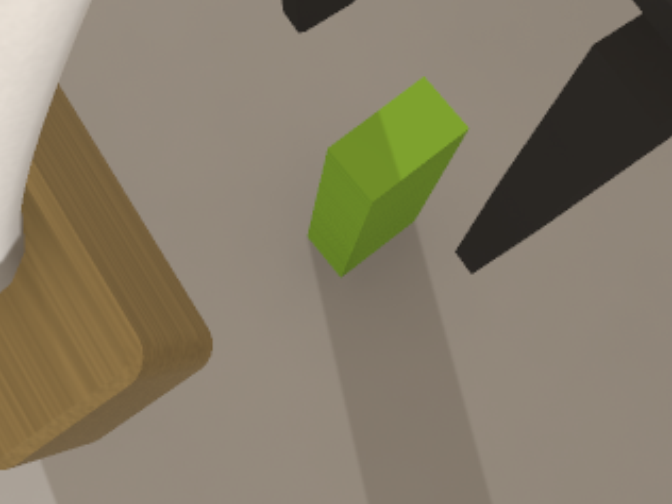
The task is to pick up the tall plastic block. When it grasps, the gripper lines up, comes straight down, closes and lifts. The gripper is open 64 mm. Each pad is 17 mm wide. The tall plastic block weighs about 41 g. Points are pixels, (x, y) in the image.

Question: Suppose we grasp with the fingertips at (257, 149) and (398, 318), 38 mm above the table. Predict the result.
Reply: It's held firmly, and lifts cleanly.
